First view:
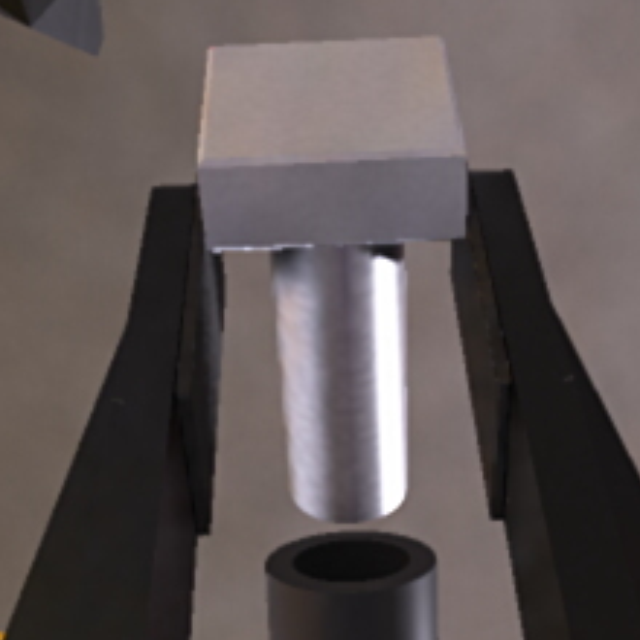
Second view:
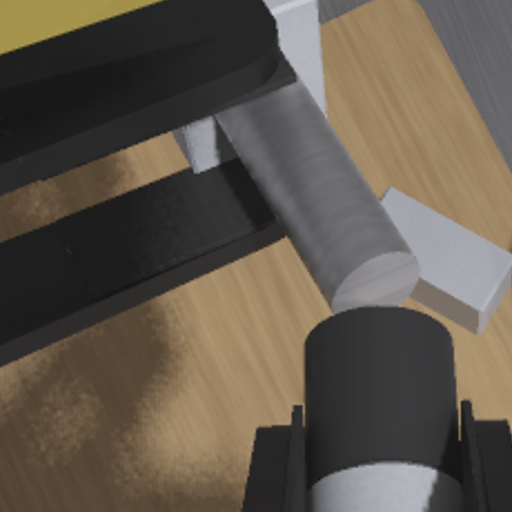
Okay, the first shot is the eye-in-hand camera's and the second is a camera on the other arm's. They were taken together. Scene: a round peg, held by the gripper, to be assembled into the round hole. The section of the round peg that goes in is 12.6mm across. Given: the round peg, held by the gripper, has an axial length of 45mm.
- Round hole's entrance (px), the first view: [351, 560]
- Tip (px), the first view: [348, 481]
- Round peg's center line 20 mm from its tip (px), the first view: [340, 330]
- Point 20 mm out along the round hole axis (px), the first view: [344, 379]
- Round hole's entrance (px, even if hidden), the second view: [378, 350]
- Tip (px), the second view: [376, 289]
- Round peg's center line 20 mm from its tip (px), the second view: [306, 176]
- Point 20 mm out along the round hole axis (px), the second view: [372, 216]
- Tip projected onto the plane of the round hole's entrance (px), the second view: [379, 349]
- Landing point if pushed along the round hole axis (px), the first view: [351, 559]
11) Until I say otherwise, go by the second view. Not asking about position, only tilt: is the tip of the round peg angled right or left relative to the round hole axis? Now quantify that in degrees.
25° right
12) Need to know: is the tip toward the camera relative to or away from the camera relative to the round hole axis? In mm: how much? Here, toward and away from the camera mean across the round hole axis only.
0.0 mm
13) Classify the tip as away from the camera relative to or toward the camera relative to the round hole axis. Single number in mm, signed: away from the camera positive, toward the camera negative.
0.0
